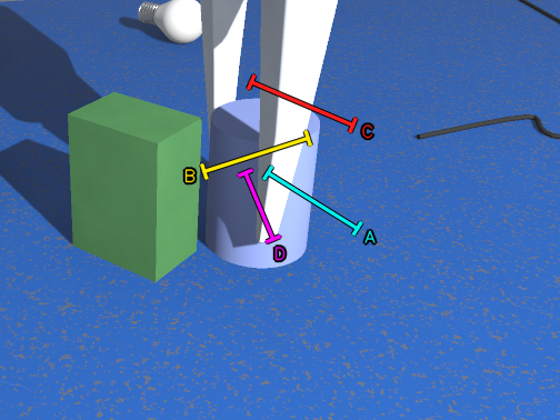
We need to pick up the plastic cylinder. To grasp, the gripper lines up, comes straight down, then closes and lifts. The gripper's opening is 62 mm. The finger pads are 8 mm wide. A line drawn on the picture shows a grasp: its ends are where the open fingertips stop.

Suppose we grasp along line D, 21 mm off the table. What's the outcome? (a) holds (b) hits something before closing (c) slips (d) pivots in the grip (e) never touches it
a
